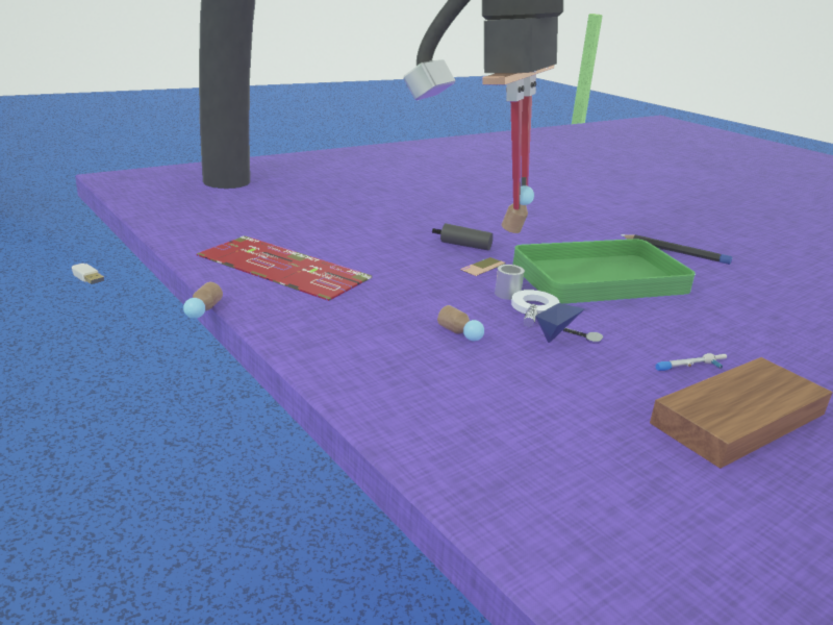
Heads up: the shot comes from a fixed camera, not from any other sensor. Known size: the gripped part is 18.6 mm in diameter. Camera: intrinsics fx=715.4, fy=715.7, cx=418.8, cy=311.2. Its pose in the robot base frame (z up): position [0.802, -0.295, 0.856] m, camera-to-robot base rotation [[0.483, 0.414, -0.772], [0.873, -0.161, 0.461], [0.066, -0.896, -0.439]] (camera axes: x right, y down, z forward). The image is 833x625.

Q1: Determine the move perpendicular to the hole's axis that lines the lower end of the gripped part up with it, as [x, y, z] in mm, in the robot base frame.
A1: [6.1, 1.5, 0.0]
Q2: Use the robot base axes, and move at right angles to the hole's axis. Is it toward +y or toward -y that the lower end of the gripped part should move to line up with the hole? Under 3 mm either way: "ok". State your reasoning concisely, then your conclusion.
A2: Move to the right ≈ 5.0 mm, along [0.62, 0.79, 0.00]
Move away from the viewer ≈ -3.9 mm, along [-0.79, 0.62, 0.00]
y: 5.0 × 0.79 + -3.9 × 0.62 = 1.5 mm
Answer: ok
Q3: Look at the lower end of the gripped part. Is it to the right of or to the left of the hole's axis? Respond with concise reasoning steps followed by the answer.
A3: Bottom at [510, 228], hole at [511, 269]
Gap along the axis ≈ 38.0 mm
Pushed straight in, it lands at [505, 267]
Its miss has a component of 5.5 px to the left
Scale that way ≈ 1.09 px/mm
Offset = 5.5 / 1.09 = 5.0 mm
Answer: Left
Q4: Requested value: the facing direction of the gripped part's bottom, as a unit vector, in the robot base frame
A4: [-0.23, -0.13, -0.96]
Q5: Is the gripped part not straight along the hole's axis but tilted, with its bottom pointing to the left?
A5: Yes
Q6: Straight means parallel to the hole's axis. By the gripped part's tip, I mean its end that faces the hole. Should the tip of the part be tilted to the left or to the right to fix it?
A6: The tip should be tilted to the right.
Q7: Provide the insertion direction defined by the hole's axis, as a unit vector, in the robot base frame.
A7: [0.00, 0.00, -1.00]
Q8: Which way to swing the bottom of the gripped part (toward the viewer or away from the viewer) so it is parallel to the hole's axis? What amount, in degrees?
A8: Toward, 6°
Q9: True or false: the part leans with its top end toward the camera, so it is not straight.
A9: True
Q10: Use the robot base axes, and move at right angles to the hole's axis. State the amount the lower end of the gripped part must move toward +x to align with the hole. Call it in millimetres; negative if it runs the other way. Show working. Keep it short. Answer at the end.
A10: Move to the right ≈ 5.0 mm, along [0.62, 0.79, 0.00]
Move away from the viewer ≈ -3.9 mm, along [-0.79, 0.62, 0.00]
x: 5.0 × 0.62 + -3.9 × -0.79 = 6.2 mm
Answer: +6.2
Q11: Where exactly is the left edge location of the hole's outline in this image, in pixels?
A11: [500, 268]
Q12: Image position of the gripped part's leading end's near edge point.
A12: [510, 232]
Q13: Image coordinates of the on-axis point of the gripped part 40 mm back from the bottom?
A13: [527, 188]
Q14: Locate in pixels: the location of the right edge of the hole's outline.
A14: [521, 270]
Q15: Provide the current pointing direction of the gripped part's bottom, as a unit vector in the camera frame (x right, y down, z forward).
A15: [-0.29, 0.79, 0.54]
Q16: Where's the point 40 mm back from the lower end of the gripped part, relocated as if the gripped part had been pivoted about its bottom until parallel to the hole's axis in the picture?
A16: [516, 184]
